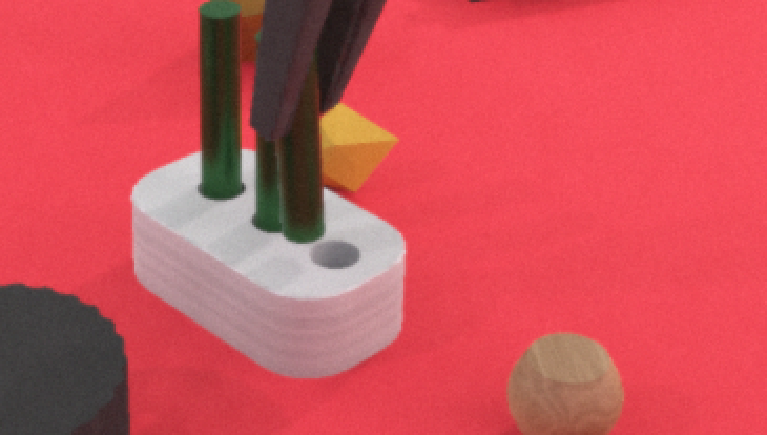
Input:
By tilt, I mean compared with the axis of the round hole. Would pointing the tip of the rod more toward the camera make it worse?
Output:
No

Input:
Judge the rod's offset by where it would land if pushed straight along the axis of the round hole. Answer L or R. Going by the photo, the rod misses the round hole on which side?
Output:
L

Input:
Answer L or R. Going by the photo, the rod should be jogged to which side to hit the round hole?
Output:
R

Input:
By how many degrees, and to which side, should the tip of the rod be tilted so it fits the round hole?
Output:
3° to the left
